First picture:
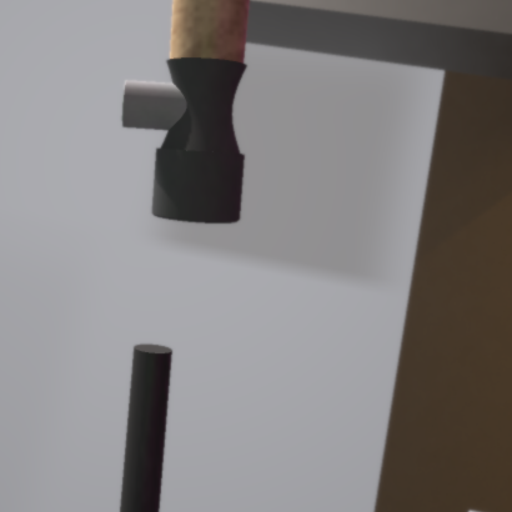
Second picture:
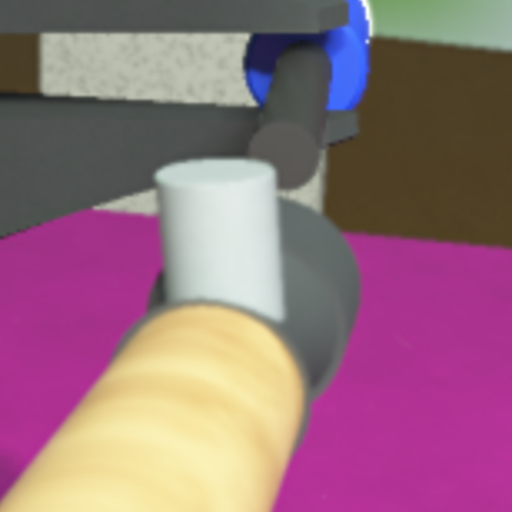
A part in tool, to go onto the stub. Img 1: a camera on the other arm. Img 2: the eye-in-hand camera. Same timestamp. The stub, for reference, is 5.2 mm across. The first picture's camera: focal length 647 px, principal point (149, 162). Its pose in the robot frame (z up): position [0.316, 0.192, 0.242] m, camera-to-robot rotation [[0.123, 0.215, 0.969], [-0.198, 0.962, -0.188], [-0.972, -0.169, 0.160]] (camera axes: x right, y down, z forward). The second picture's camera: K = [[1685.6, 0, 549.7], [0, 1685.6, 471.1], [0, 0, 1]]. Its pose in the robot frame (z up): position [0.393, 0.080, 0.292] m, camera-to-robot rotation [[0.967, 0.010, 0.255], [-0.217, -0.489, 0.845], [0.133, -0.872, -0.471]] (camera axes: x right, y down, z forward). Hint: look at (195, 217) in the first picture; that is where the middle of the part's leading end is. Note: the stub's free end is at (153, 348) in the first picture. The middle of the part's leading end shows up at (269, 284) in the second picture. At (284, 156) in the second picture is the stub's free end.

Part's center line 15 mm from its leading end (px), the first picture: (203, 106)
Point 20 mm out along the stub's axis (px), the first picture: (165, 199)
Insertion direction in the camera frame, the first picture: [-0.08, 0.99, -0.06]
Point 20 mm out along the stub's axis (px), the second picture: (267, 229)
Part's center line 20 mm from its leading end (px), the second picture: (212, 391)
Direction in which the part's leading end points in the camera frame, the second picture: [0.00, -0.39, 0.92]
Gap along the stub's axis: 17.9 mm
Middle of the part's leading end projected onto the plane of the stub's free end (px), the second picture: (284, 213)
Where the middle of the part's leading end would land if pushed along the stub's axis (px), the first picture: (184, 351)

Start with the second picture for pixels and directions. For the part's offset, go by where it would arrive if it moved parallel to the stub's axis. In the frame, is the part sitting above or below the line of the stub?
Below

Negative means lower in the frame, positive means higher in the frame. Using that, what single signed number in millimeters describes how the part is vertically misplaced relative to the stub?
-4.3 mm

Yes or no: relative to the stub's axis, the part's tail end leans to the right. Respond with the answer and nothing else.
No

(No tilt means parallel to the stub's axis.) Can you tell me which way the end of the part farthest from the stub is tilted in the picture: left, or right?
Left
